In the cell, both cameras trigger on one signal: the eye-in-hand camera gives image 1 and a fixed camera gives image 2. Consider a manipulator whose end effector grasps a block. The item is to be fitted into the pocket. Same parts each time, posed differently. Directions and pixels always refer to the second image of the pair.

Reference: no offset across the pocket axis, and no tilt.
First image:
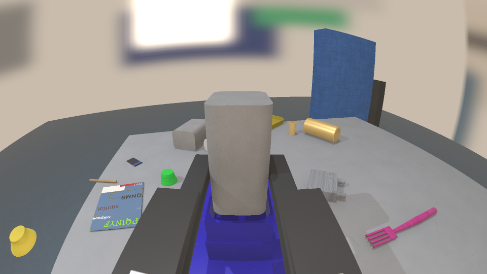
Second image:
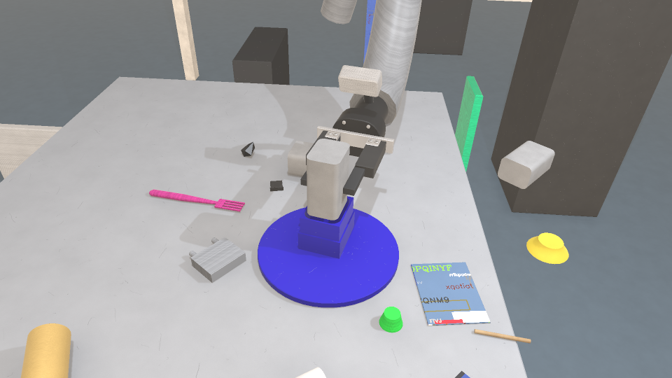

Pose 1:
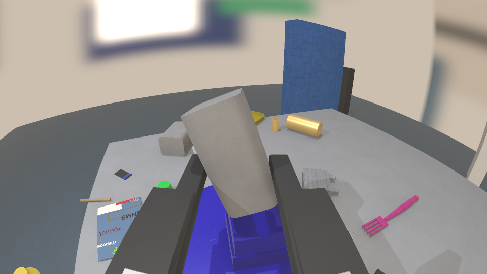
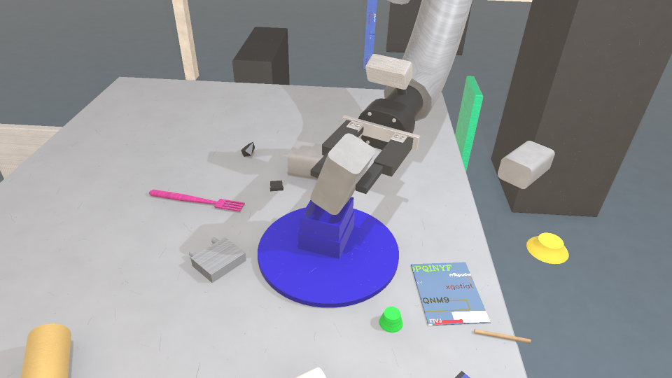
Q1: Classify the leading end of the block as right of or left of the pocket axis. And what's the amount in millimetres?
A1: right, 5.1 mm

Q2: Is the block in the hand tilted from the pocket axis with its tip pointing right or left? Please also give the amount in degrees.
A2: left, 15 degrees

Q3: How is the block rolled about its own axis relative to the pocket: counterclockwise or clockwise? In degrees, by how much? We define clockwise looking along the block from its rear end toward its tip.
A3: clockwise, 10 degrees

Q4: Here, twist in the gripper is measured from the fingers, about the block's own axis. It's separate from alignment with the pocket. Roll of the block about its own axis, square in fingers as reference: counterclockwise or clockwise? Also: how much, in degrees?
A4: clockwise, 1 degree
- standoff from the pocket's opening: 19.8 mm

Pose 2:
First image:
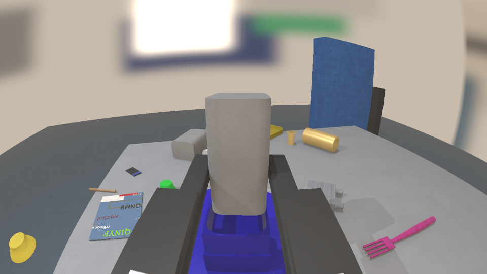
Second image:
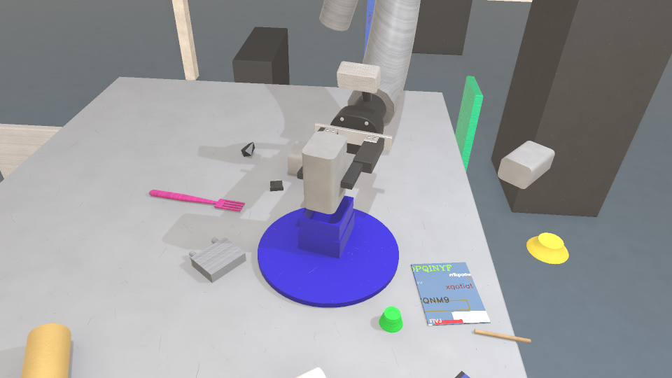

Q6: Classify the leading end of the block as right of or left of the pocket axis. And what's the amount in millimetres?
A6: left, 2.9 mm

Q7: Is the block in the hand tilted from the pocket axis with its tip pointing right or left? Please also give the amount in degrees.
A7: right, 1 degree

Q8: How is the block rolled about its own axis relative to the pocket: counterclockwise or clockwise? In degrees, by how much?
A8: clockwise, 2 degrees

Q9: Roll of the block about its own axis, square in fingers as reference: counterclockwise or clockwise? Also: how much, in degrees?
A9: clockwise, 2 degrees
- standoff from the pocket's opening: 13.4 mm
